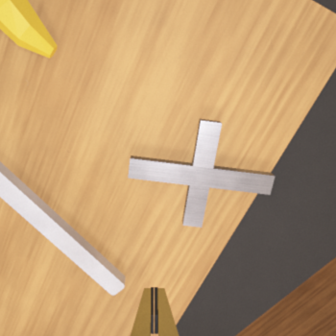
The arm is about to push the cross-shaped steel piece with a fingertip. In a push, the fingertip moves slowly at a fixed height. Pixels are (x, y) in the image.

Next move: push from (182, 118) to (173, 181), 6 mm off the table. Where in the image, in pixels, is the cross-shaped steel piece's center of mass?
(200, 175)

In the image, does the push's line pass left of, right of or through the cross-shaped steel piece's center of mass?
Left of it

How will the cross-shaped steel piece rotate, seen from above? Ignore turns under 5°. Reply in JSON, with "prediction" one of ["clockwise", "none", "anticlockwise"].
{"prediction": "anticlockwise"}
